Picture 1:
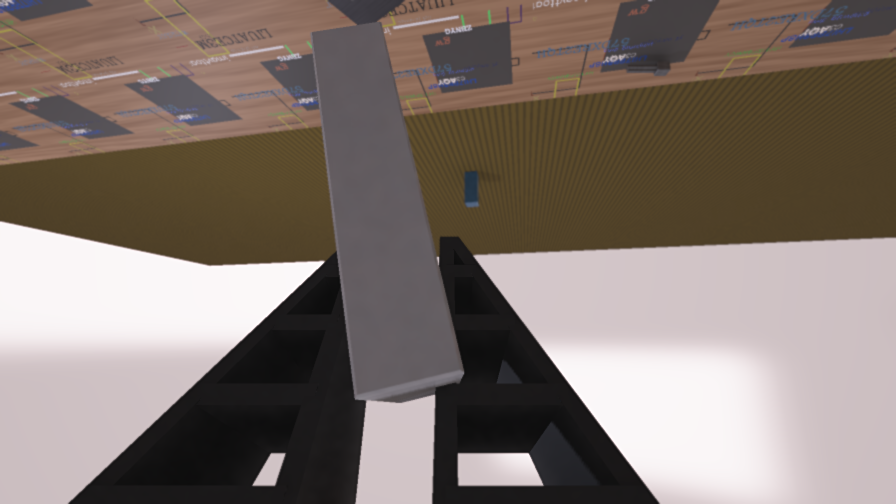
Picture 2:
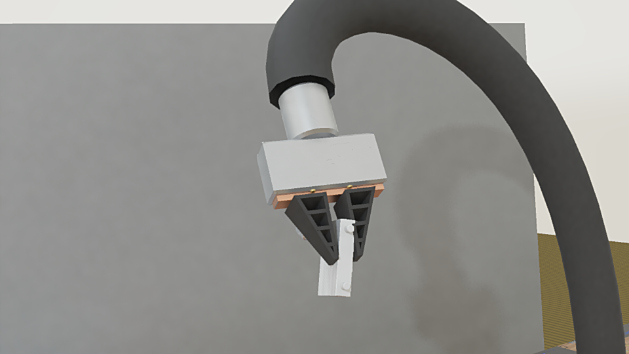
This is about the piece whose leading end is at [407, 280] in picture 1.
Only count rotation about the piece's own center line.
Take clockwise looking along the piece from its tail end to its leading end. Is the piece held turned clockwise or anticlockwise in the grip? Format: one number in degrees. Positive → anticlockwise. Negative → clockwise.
+13

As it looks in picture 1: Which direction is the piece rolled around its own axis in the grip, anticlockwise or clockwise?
Anticlockwise

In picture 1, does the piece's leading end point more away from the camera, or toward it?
Away

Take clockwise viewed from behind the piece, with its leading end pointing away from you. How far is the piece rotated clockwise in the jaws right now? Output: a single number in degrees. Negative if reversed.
-13

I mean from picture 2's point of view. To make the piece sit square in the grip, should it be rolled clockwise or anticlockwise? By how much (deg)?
13 degrees anticlockwise
